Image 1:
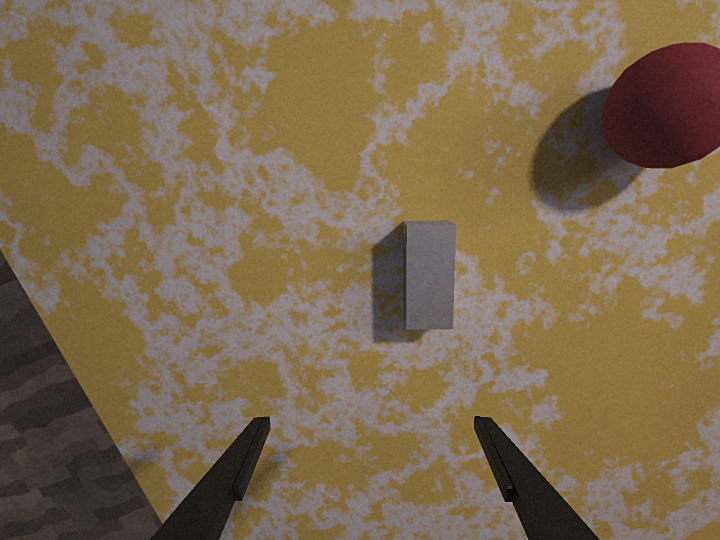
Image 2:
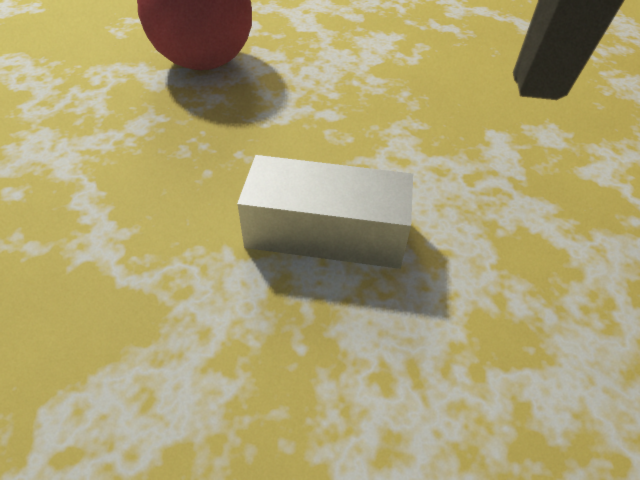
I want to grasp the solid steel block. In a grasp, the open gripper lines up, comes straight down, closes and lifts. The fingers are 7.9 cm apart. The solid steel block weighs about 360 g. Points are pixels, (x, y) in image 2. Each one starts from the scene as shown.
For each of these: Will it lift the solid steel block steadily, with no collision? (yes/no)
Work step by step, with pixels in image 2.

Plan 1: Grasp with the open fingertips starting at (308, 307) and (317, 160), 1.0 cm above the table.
Way in: clear.
The fingers overlap it by 1.6 cm from their tips.
Width at the pads: 2.8 cm
Once gripped, the pads press on it head-on.
Weight: about 360 g
Center of mass: (327, 211), 0.5 cm horizontally from the middle of where it's gripped
The pads can hold that.
Answer: yes

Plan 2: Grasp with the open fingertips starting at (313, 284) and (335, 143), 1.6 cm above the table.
Way in: clear.
The fingers overlap it by 1.0 cm from their tips.
Width at the pads: 2.7 cm
Once gripped, the pads press on it head-on.
Weight: about 360 g
Center of mass: (327, 211), 0.1 cm horizontally from the middle of where it's gripped
The pads can hold that.
Answer: yes

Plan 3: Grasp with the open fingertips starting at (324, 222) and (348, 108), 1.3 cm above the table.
Way in: a finger hits the solid steel block at (330, 204).
Answer: no

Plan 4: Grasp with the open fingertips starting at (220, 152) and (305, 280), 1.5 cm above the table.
Way in: clear.
The fingers overlap it by 1.0 cm from their tips.
They meet a corner or a slope.
That's too steep for friction to hold.
Answer: no

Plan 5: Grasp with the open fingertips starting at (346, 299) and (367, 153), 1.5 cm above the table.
Way in: clear.
The fingers overlap it by 1.0 cm from their tips.
Width at the pads: 2.7 cm
Once gripped, the pads press on it head-on.
Weight: about 360 g
Center of mass: (327, 211), 1.3 cm horizontally from the middle of where it's gripped
The pads can hold that.
Answer: yes
